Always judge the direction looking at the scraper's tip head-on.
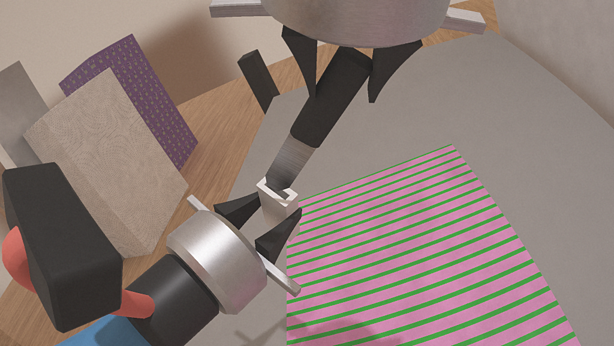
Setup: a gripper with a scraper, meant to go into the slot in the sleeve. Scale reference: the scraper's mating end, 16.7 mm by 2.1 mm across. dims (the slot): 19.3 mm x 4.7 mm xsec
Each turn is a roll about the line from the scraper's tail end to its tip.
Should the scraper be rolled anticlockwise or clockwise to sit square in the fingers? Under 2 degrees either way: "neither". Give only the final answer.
Clockwise
